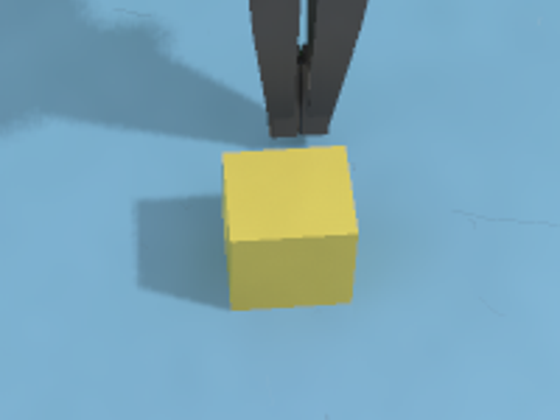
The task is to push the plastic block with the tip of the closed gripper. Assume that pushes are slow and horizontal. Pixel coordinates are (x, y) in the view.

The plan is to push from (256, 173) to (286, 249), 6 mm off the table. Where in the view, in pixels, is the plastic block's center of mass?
(287, 229)

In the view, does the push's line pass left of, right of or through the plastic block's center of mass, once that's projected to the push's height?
Through it

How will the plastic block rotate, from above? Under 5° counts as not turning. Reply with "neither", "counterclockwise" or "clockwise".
neither
